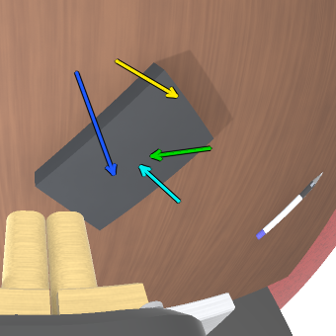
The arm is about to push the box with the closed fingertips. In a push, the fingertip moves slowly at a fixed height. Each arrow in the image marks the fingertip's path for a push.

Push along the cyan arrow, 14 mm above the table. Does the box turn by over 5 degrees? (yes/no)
no
